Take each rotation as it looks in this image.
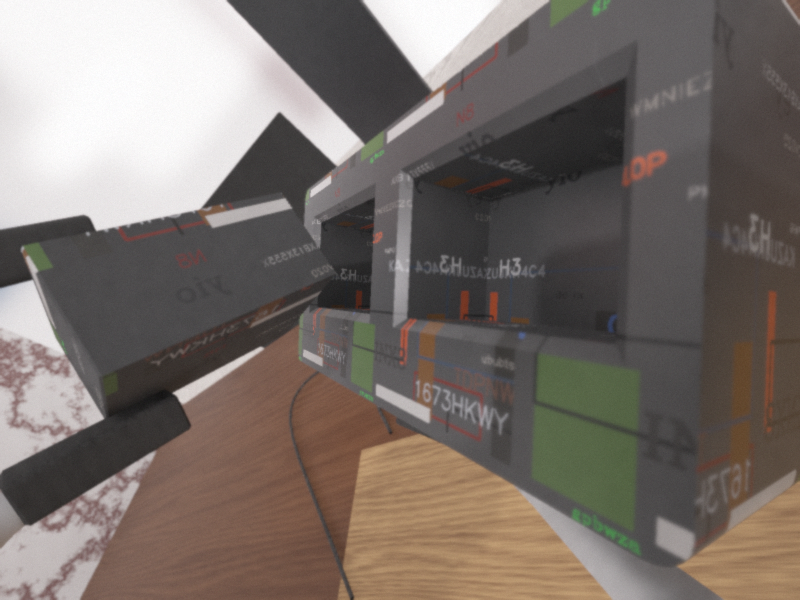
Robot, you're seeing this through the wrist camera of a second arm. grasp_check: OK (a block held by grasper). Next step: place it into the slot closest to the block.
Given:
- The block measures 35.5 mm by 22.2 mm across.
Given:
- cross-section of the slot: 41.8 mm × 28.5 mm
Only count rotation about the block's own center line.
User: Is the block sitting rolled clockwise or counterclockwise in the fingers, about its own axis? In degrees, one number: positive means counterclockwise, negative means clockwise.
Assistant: 28
